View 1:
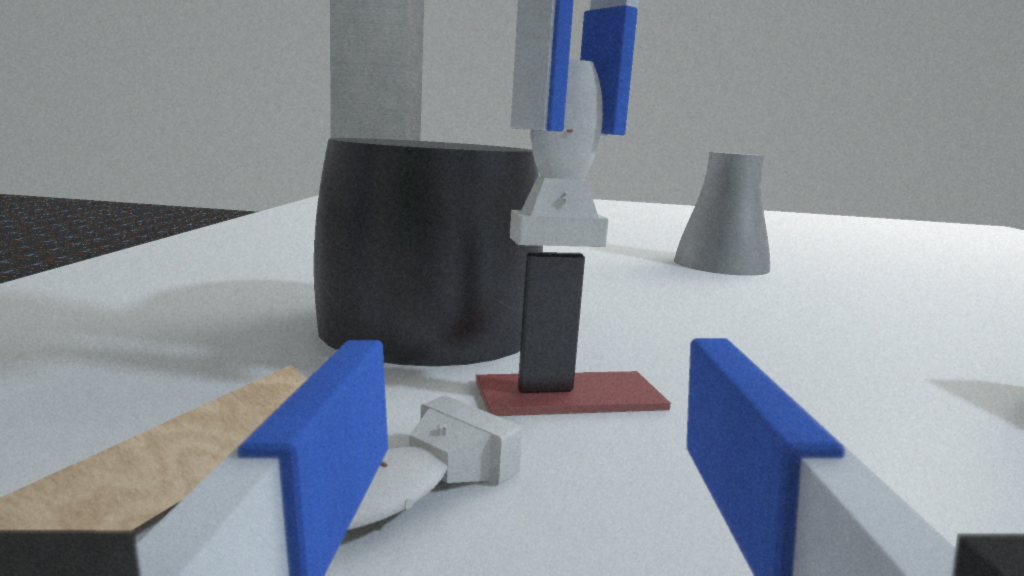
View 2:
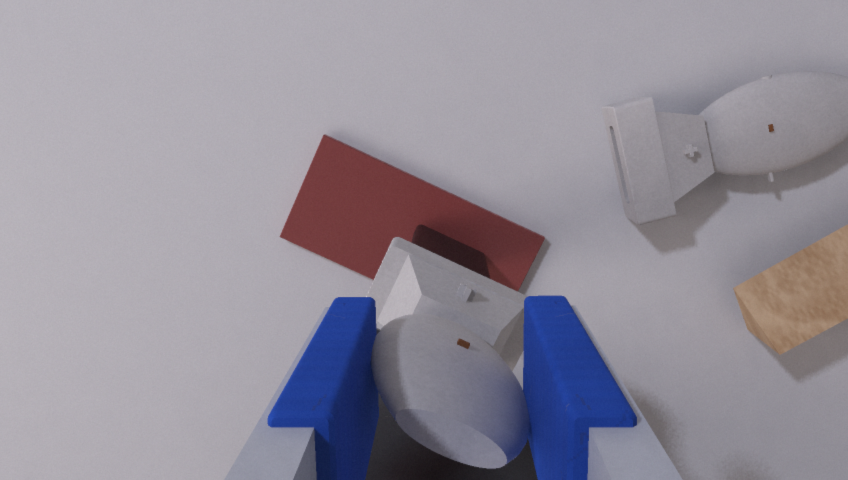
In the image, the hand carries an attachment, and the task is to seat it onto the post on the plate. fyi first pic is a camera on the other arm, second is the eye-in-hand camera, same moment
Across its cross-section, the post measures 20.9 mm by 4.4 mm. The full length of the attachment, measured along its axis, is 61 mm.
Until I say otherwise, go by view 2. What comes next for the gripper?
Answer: It's lined up and straight, so push it straight on.

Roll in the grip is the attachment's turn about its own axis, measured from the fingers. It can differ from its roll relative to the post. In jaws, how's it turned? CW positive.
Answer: +26°

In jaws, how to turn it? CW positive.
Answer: -26°
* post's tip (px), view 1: (556, 252)
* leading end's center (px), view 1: (557, 242)
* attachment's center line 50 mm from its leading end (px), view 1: (568, 93)
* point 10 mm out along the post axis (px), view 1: (558, 224)
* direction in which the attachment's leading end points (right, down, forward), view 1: [-0.06, 0.97, 0.24]
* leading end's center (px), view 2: (449, 299)
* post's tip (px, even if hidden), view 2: (449, 295)
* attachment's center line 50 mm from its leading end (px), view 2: (451, 402)
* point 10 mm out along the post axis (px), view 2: (450, 309)
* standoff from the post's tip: 3.7 mm
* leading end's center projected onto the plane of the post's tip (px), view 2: (449, 294)
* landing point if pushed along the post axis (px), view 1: (556, 252)
